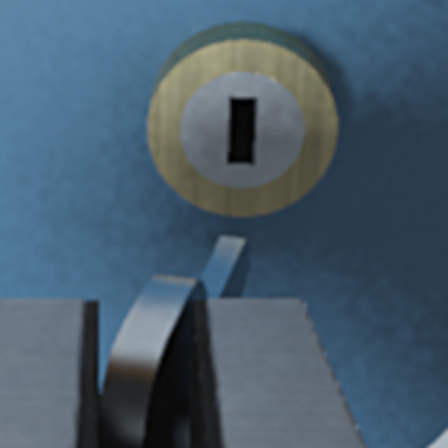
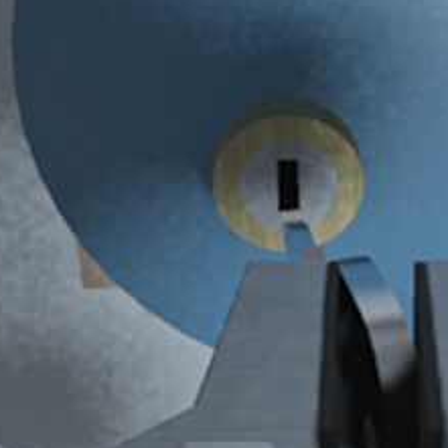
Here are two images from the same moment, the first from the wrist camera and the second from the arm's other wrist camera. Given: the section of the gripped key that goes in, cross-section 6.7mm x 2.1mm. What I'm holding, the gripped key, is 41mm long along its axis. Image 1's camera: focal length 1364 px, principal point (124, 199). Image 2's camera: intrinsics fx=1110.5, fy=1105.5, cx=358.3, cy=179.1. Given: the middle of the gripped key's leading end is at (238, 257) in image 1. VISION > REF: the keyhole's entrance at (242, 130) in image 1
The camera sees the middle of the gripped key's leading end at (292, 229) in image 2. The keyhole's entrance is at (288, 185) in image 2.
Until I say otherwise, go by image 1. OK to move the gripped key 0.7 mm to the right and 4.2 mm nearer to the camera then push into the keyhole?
No. Tilt the gripped key's tail end 11.5° to the right, pivoting on its tip. Then make that move, and slide it straight in.

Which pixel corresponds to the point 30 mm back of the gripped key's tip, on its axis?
(157, 437)

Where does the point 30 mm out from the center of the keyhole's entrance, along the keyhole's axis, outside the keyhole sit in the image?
(246, 264)

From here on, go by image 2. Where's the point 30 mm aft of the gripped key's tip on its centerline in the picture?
(365, 386)

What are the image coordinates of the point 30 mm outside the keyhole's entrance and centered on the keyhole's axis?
(290, 307)

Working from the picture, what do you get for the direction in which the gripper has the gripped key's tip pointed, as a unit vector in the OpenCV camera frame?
[-0.27, -0.42, 0.87]

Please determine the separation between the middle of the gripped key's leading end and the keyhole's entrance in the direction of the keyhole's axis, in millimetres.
20.4 mm

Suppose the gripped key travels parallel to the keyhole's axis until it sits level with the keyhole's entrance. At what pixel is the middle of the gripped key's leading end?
(290, 155)

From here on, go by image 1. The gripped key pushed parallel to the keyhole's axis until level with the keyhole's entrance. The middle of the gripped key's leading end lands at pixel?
(236, 168)

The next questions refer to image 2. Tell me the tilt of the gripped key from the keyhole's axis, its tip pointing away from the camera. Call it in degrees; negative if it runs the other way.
-0.9

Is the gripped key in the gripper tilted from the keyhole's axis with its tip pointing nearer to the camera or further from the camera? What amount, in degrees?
nearer, 0.9°
